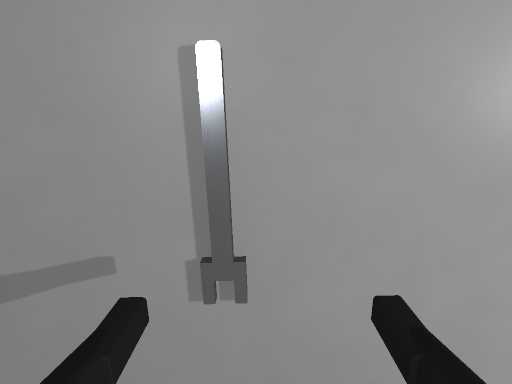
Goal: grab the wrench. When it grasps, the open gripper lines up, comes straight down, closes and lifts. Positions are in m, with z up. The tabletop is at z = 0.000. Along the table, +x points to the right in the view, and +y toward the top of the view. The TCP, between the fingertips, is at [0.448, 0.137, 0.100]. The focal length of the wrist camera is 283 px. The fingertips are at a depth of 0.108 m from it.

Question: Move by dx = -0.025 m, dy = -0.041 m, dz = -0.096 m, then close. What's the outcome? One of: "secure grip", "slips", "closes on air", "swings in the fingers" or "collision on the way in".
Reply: secure grip

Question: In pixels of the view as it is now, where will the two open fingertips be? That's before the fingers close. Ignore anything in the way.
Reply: [168, 272] and [282, 271]

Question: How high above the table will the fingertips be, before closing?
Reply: 0.004 m

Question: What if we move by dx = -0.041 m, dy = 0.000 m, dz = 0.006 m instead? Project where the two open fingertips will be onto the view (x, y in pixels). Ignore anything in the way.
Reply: [28, 320] and [263, 319]

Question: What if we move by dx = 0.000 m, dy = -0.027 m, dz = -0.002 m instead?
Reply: [156, 362] and [363, 361]
